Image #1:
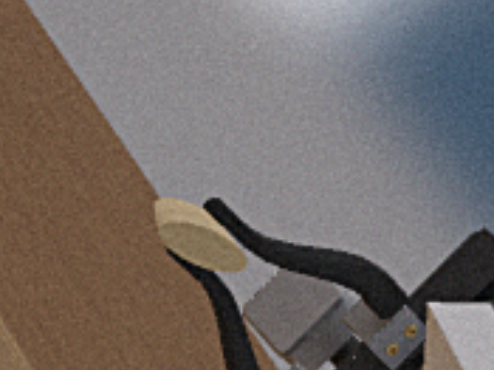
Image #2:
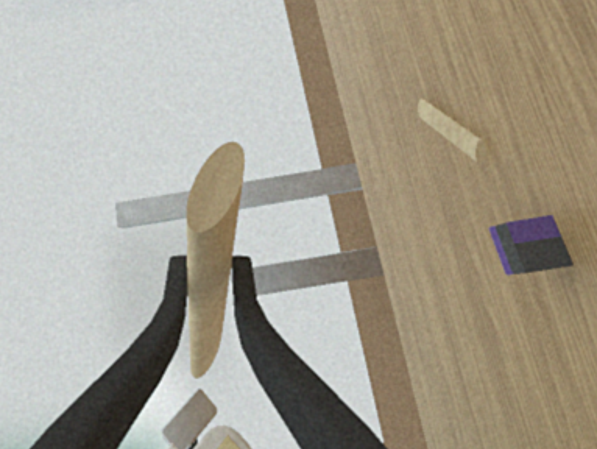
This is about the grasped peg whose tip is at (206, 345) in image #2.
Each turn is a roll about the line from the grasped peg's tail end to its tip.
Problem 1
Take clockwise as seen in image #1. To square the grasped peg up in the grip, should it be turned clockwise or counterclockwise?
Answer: Clockwise
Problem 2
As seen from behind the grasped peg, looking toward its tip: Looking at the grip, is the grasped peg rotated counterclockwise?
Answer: No
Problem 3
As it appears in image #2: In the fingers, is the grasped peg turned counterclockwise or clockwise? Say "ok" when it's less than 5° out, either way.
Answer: Clockwise
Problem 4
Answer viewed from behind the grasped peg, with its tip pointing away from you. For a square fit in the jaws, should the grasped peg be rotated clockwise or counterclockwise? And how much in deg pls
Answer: Counterclockwise, 21.4°
